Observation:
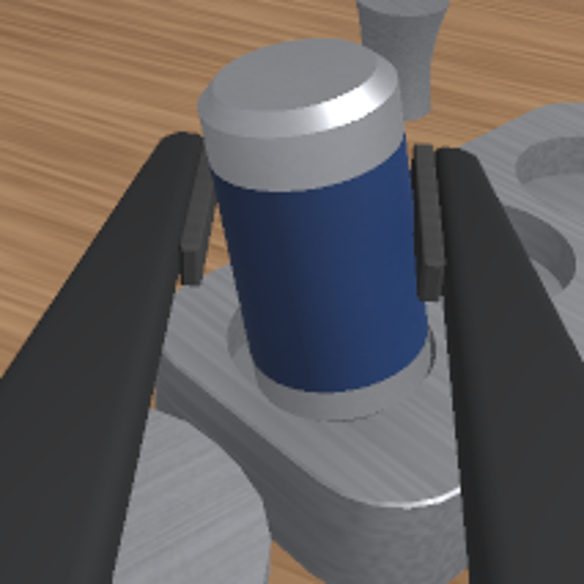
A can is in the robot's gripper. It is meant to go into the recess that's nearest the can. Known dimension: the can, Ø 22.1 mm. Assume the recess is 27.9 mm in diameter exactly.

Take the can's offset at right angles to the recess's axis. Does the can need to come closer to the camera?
No.

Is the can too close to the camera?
Yes.

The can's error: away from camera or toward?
Toward the camera.

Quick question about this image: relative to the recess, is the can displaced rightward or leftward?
It's displaced rightward.

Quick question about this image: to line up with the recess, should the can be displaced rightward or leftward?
It should be displaced leftward.

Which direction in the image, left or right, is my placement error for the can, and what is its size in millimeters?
Right, 2.1 mm

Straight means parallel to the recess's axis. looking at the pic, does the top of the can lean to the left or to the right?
left

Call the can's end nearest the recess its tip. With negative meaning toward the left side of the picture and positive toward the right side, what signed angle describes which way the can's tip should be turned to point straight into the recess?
-11°

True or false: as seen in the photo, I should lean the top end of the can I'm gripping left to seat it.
False
